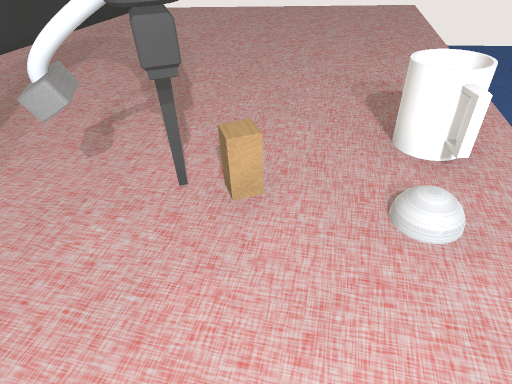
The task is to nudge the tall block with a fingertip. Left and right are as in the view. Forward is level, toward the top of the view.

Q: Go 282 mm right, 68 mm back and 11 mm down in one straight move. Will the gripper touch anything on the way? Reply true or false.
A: true
